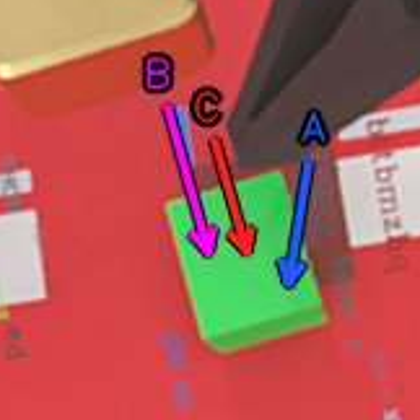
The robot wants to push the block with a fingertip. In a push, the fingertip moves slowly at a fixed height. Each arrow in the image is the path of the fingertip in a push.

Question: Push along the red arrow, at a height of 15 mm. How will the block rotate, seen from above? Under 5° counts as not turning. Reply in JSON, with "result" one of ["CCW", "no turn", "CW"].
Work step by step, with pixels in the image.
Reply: The push goes from [214, 141] to [246, 251].
In the image, it goes mostly down.
The center of mass is at [249, 265].
The push's line passes through the center of mass.
Pushing down, through the center of mass, slides it with almost no turn.
Answer: {"result": "no turn"}
